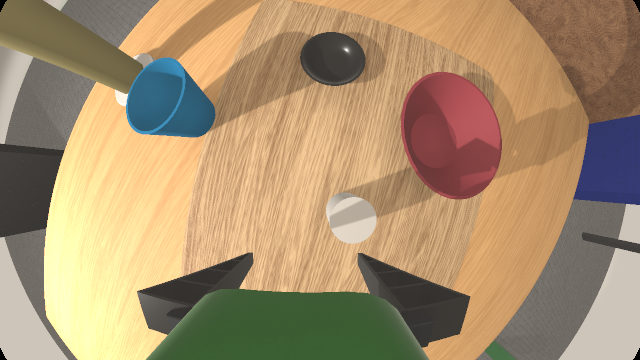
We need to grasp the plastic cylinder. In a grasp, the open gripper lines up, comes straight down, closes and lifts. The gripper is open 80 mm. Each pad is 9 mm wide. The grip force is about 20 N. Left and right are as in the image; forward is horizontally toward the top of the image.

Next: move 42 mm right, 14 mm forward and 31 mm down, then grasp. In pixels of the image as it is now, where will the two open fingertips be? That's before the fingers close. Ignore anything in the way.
[308, 232] and [396, 230]

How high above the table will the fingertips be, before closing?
73 mm

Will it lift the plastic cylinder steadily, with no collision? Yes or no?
No

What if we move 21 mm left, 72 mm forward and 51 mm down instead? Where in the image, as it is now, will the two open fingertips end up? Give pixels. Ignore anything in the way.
[244, 167] and [327, 166]

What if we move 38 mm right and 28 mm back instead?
[302, 291] and [400, 286]

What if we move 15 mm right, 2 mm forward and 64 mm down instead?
[282, 236] and [360, 235]

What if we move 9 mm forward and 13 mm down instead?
[256, 241] and [355, 242]
